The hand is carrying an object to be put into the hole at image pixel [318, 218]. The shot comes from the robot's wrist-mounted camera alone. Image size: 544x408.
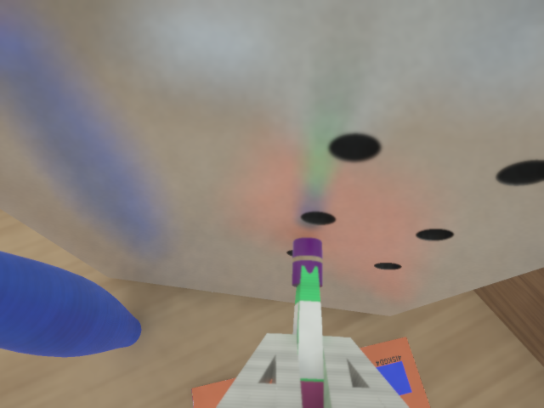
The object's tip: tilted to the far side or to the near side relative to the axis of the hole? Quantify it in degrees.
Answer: near side, 3 degrees
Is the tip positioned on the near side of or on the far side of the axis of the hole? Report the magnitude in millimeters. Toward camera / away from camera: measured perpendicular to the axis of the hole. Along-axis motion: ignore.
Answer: far side, 7 mm
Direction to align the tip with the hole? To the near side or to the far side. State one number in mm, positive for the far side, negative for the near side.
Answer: -7
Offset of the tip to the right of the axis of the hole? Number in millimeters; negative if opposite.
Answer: -2
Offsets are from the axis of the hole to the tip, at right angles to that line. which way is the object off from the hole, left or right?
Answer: left
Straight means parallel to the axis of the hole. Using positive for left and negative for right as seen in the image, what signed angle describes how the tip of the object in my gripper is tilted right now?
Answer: 4°
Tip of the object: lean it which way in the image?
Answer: Right
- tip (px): (307, 241)
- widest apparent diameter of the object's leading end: 29 px
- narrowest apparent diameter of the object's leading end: 8 px
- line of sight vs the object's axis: 74 degrees
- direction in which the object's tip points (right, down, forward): [0.05, -0.92, 0.38]
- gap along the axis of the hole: 2 mm
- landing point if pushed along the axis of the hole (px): (308, 232)
